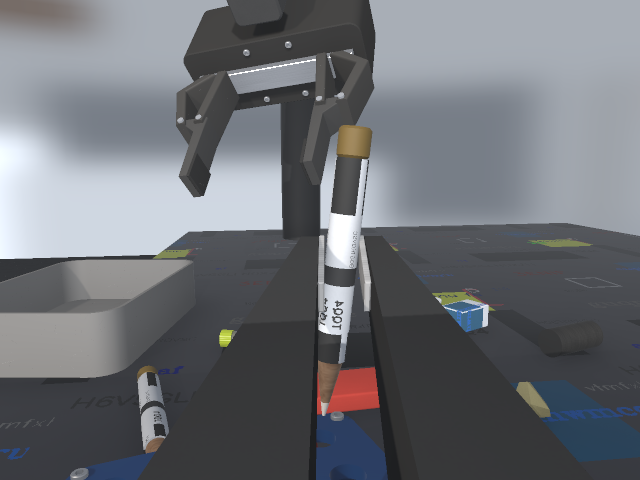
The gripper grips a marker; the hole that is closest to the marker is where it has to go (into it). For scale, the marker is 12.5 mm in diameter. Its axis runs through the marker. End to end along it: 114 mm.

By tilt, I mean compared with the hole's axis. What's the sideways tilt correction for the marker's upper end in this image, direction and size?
Left, 7°
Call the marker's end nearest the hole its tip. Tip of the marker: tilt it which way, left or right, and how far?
7° to the right
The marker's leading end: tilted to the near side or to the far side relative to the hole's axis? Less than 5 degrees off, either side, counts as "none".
none
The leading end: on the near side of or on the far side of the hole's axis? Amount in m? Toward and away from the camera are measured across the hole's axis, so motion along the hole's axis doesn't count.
0.0030 m to the far side
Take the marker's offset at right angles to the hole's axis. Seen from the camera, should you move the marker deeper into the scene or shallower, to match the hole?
Shallower
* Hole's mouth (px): (319, 438)
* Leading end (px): (323, 415)
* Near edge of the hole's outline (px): (319, 447)
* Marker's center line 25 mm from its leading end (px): (330, 356)
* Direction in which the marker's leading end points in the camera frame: [-0.10, 0.98, 0.15]
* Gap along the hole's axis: 0.0084 m
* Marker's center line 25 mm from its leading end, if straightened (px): (323, 356)
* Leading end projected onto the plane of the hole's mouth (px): (323, 434)
